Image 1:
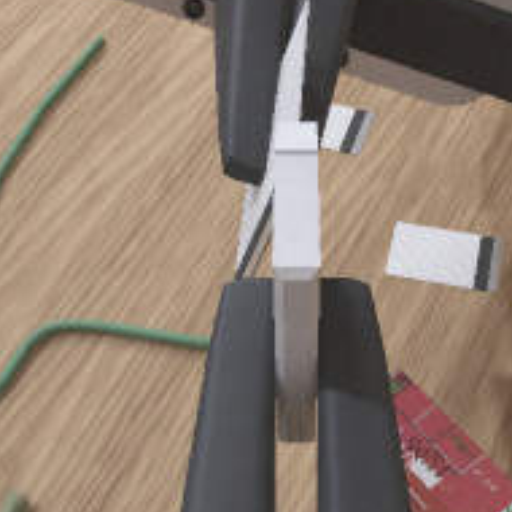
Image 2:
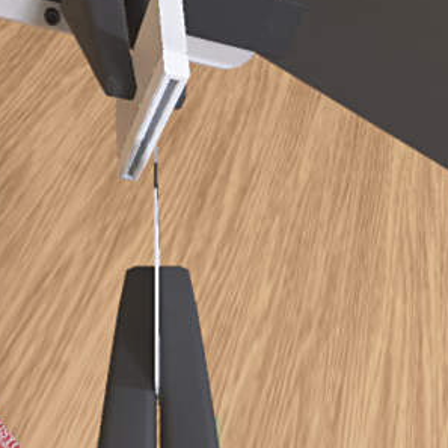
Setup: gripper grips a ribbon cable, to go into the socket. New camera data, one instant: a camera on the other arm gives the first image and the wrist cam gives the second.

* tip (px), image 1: [258, 261]
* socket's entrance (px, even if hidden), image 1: [296, 225]
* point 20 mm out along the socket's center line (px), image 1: [296, 128]
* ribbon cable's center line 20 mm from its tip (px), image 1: [268, 172]
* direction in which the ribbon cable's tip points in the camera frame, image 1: [-0.05, 0.78, -0.62]
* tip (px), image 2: [156, 187]
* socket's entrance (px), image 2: [148, 135]
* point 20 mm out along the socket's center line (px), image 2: [154, 218]
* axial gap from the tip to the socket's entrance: 0.0043 m
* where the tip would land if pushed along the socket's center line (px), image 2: [155, 171]
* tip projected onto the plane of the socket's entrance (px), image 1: [257, 284]
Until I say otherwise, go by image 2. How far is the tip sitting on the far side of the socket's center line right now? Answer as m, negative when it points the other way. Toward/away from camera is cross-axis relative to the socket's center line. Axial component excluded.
0.0129
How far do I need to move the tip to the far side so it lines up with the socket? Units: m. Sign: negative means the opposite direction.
-0.0129
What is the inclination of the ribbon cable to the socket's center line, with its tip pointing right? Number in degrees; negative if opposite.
3
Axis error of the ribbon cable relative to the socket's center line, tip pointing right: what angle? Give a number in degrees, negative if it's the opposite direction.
3
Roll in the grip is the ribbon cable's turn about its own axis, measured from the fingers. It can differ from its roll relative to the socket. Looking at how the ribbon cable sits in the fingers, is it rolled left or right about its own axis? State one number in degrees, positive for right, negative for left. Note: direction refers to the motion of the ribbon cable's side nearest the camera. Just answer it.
-1
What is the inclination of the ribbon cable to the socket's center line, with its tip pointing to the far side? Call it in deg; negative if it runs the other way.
0
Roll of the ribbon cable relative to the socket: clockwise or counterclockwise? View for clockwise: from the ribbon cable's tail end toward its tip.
counterclockwise
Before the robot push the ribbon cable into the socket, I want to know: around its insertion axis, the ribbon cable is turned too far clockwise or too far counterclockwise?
Too far counterclockwise
